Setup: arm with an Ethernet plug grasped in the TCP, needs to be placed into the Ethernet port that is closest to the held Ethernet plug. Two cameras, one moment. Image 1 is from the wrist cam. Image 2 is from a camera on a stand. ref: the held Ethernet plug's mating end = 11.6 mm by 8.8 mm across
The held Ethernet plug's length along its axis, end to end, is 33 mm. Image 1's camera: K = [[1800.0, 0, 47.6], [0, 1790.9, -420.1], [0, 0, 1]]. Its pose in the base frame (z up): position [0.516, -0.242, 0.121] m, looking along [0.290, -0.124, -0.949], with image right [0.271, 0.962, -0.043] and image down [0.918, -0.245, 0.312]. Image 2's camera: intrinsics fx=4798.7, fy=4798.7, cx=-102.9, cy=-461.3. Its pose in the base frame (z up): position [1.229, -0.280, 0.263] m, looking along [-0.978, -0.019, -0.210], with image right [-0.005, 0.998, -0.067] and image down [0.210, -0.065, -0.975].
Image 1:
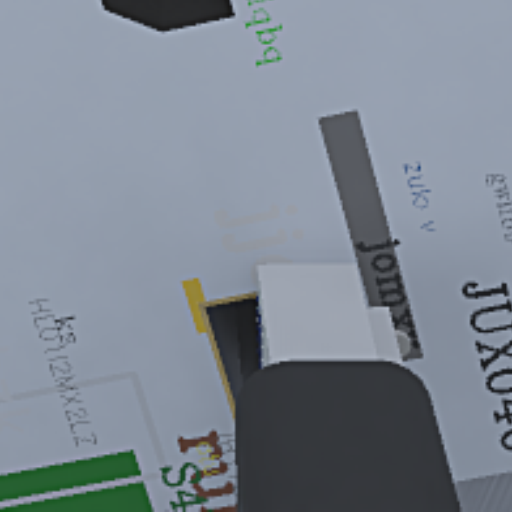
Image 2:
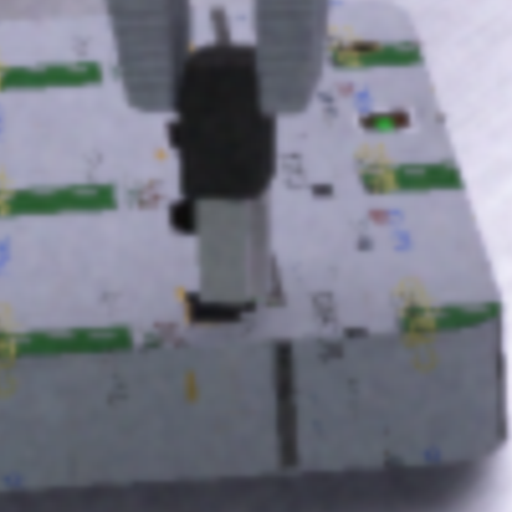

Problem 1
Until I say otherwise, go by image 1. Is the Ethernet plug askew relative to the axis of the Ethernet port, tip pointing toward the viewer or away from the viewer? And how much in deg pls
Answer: 7° away

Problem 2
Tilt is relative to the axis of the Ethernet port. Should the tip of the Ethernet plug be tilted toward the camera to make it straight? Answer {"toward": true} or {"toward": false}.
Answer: {"toward": true}

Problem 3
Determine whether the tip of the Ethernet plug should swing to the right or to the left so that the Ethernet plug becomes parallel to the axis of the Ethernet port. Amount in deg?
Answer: 1° right

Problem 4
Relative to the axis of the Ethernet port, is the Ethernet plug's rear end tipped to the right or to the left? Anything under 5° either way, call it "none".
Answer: none

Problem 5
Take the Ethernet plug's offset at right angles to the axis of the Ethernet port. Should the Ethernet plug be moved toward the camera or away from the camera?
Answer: away from the camera

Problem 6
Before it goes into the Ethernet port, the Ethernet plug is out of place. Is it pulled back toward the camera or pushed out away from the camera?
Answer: Pulled back

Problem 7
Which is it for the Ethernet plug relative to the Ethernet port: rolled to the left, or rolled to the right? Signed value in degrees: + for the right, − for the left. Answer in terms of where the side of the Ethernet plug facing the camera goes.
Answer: 13

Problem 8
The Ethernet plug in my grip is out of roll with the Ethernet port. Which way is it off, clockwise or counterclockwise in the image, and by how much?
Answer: Clockwise, by 13°.

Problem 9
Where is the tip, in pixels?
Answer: [306, 338]

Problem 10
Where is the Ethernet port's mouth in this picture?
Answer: [274, 365]

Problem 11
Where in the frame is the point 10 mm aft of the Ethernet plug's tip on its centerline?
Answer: [323, 435]

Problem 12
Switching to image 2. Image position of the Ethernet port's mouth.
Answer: [211, 307]

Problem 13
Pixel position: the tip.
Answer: [230, 293]

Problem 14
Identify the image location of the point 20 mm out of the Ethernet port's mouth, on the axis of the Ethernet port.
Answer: [204, 169]

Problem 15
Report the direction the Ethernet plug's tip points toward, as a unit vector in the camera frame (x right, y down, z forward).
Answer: [0.03, 1.00, 0.09]

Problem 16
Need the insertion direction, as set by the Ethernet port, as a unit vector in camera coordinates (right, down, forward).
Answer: [0.07, 0.98, 0.21]

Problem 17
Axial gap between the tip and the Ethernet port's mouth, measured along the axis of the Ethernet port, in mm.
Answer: 0.9 mm

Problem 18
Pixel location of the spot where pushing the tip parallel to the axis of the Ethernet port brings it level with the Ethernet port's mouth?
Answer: [230, 299]

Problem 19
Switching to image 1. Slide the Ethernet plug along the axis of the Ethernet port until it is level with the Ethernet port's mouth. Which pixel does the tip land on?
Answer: [305, 329]

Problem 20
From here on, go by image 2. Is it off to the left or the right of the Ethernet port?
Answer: right
